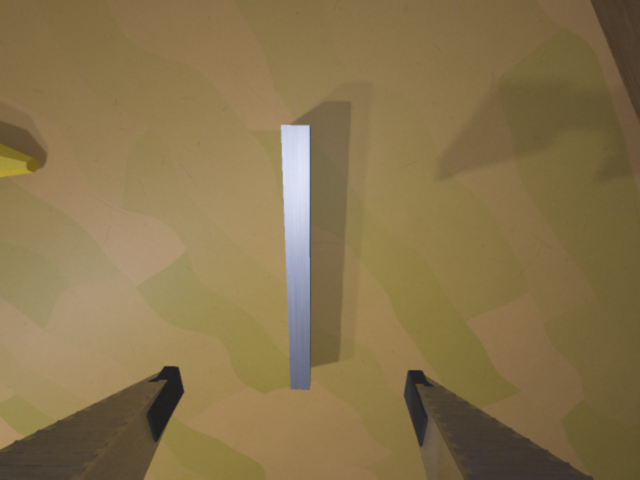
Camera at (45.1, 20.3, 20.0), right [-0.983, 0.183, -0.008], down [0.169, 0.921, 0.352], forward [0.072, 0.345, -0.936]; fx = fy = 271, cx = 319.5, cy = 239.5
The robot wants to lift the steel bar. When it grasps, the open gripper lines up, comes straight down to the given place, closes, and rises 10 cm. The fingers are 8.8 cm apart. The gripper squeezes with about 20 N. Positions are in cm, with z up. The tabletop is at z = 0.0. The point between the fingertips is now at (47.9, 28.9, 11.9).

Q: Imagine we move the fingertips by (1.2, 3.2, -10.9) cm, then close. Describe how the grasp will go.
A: It's held firmly, and lifts cleanly.
